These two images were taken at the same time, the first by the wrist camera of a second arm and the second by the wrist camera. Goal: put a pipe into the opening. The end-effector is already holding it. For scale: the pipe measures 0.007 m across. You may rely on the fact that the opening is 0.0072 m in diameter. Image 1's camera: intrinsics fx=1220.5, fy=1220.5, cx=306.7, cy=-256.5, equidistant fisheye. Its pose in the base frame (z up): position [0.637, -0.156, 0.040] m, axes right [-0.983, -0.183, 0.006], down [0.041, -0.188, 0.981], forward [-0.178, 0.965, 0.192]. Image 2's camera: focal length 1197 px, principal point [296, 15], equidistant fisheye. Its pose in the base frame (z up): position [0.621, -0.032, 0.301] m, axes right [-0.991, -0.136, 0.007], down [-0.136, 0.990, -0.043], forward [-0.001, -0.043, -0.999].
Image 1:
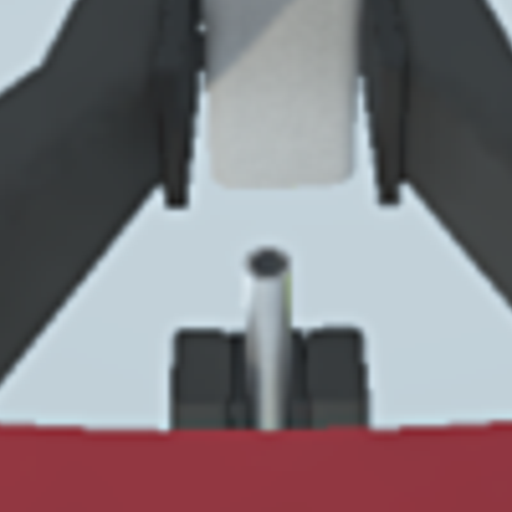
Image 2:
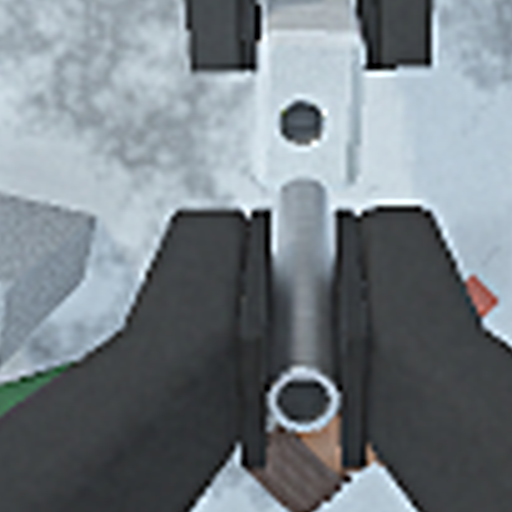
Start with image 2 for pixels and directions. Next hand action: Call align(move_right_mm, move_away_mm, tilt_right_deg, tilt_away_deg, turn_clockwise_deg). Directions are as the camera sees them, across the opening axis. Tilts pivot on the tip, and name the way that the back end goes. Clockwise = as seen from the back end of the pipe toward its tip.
align(0.0, -2.6, 0, -2, 0)

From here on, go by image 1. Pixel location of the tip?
[268, 264]

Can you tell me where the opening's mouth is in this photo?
[267, 120]

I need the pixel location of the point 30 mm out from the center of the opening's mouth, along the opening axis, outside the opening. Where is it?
[268, 278]

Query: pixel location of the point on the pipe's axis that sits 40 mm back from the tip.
[269, 414]

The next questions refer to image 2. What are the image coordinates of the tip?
[302, 202]

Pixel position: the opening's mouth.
[302, 124]

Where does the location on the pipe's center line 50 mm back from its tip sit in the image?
[303, 390]

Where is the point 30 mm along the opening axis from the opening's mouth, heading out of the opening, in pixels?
[302, 183]

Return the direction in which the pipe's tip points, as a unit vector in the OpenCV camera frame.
[0.00, -0.21, 0.98]

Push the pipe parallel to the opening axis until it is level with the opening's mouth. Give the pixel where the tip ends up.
[302, 140]

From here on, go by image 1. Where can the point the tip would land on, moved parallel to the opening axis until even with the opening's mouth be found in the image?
[267, 106]
